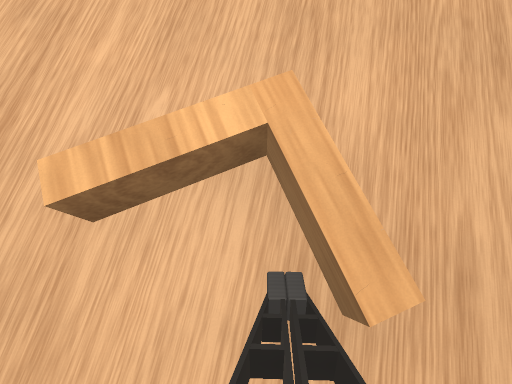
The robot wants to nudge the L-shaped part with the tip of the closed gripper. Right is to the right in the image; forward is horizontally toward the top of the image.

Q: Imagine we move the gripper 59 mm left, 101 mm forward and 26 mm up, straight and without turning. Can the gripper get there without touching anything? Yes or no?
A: No

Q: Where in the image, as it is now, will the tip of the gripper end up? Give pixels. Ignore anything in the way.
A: [157, 59]

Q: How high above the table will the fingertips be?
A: 31 mm
